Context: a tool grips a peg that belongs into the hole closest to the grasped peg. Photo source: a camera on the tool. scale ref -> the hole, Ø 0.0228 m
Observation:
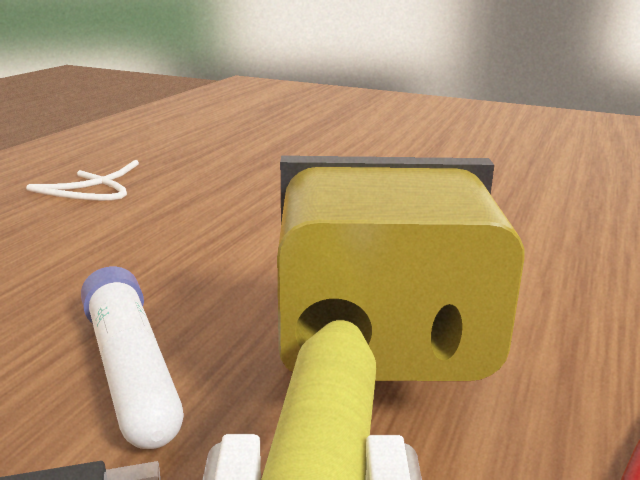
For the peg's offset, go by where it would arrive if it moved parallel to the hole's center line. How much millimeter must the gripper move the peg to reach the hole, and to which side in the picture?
2.2 mm to the left
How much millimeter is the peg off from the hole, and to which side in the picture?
2.2 mm to the right
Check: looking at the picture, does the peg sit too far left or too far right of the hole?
Too far right
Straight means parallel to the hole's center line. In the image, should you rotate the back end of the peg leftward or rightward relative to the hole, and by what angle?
Rightward, 8°
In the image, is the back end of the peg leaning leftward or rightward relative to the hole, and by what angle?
Leftward, 8°
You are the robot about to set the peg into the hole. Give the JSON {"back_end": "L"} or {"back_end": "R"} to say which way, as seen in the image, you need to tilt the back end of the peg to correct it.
{"back_end": "R"}
